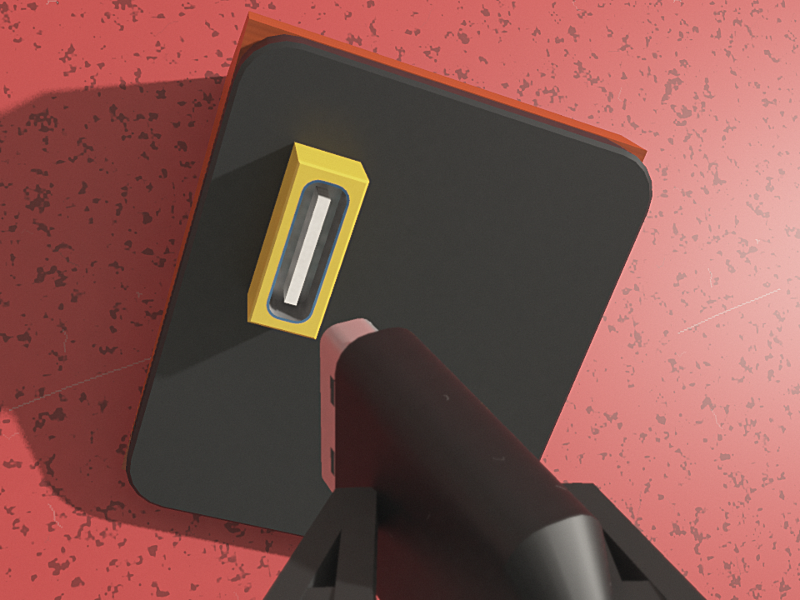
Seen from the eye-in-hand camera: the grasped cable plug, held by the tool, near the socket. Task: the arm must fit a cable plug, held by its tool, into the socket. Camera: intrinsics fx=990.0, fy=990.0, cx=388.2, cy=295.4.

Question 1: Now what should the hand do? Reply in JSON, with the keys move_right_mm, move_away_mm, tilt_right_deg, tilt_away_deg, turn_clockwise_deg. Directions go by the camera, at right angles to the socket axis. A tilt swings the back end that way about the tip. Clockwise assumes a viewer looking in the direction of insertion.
{"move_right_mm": -1.4, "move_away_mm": -4.3, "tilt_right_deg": -18, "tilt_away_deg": -12, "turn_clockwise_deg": 20}
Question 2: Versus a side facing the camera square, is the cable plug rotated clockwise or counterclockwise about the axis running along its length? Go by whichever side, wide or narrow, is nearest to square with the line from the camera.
Clockwise
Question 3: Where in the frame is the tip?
(345, 403)
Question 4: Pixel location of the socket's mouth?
(307, 253)
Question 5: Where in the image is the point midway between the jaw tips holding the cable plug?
(464, 504)
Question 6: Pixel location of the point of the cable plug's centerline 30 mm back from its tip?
(466, 556)
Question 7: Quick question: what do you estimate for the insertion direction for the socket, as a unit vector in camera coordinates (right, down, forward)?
[-0.13, -0.36, 0.92]
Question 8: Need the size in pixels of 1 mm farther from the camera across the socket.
5.5
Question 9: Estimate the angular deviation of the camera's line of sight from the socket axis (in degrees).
19 degrees
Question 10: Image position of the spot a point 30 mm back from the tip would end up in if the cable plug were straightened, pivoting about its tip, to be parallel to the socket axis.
(373, 540)
